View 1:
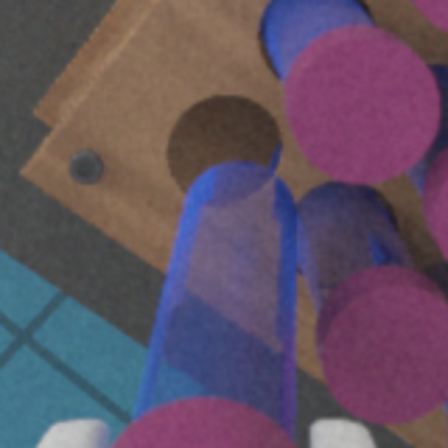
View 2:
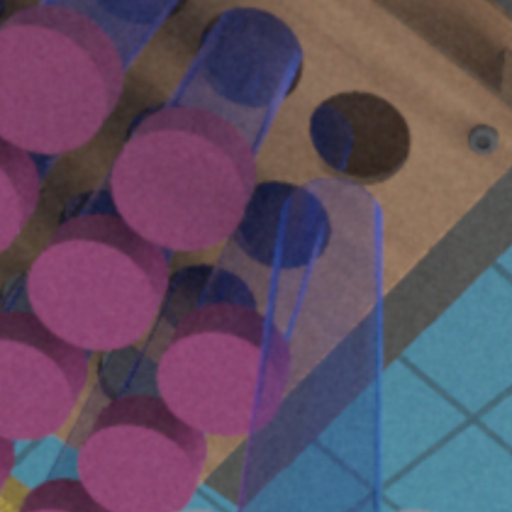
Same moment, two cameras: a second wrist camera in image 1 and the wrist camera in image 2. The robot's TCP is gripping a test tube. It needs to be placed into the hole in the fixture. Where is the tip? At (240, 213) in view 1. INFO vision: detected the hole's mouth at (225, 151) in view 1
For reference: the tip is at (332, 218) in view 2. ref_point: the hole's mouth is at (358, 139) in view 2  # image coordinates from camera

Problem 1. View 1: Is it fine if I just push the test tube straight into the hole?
No. Tilt the test tube's tail end 6.8° right, pivoting on its tip. Then push it straight in.
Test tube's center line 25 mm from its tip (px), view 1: (229, 303)
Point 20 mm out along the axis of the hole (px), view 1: (239, 203)
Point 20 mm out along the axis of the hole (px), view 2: (334, 212)
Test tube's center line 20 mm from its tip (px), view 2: (324, 312)
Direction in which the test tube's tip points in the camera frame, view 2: [0.00, -0.44, 0.90]
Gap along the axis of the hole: 22.3 mm
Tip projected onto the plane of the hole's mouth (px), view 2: (358, 136)
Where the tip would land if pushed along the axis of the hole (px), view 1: (225, 155)

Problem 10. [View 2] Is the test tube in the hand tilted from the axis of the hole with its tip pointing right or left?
Left

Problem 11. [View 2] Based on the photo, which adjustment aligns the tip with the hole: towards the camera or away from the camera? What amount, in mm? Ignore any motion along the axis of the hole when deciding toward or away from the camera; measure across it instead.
0.5 mm away
